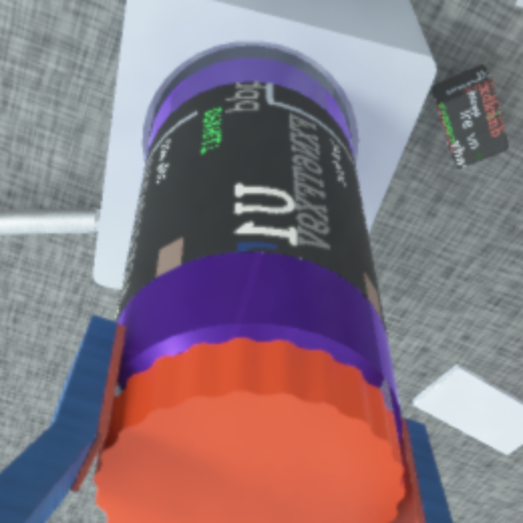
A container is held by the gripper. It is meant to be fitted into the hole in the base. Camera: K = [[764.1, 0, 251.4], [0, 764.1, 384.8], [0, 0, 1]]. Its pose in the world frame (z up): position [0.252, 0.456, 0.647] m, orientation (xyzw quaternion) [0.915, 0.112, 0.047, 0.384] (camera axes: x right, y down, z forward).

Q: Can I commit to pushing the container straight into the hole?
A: Yes. It's lined up and straight, so push it straight in.
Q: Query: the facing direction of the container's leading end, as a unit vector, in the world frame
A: [0.00, 0.00, -1.00]
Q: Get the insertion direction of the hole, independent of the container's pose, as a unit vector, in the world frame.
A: [0.00, 0.00, -1.00]
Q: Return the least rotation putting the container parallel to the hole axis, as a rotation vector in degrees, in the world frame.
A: [0, 0, 0]
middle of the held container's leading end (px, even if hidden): (250, 155)
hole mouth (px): (250, 150)
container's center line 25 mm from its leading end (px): (250, 202)
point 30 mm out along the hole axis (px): (250, 207)
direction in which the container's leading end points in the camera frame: [0.00, -0.71, 0.70]
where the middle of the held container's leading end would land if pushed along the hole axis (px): (250, 150)
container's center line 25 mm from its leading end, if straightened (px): (250, 202)
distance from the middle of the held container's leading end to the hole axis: 0.00 cm
